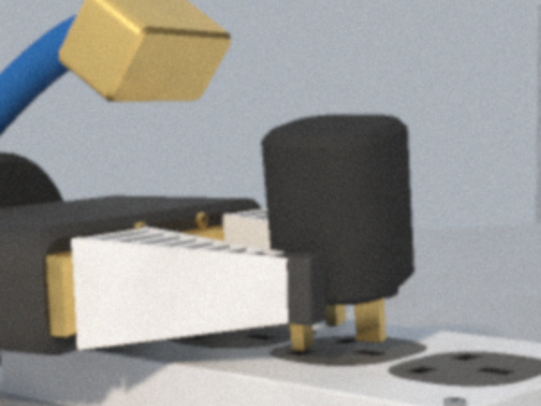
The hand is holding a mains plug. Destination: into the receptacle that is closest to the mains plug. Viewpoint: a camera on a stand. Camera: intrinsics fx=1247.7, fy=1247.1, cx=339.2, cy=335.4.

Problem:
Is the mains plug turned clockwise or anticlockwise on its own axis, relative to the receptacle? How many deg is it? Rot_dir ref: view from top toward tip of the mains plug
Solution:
13.3° anticlockwise
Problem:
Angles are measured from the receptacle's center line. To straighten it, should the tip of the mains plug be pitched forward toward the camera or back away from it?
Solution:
The tip should be pitched forward toward the camera.
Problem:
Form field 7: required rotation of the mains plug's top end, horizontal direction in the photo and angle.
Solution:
Right, 2.8°
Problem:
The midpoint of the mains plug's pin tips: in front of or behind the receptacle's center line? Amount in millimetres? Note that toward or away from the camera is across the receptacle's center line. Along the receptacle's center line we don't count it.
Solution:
Can't tell exactly from this view: somewhere between 10.0 mm in front and 2.0 mm behind. I'd look again from closer, or from another side.
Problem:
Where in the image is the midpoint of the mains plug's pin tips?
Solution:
(348, 338)
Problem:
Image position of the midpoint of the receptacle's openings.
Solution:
(349, 349)
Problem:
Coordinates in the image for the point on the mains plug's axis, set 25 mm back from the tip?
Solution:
(343, 257)
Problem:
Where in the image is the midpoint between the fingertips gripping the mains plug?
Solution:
(357, 278)
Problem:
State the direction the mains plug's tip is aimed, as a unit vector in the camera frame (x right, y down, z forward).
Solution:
[0.06, 0.94, 0.33]
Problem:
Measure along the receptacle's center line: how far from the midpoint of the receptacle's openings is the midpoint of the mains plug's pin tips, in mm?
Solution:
3.5 mm
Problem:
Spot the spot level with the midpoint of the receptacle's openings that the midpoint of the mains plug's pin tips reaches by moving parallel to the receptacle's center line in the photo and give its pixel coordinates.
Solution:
(348, 349)
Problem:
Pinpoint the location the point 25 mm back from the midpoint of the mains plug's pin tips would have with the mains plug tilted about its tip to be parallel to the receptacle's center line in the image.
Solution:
(347, 255)
